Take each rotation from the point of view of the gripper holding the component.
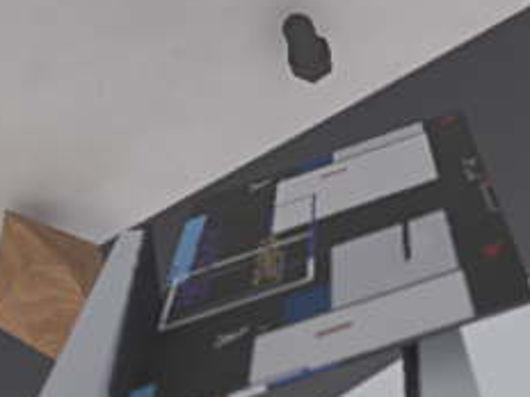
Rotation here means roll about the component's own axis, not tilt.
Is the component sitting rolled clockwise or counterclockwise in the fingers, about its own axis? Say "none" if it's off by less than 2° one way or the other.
Counterclockwise
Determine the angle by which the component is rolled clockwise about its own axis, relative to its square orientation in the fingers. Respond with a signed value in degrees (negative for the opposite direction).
-20
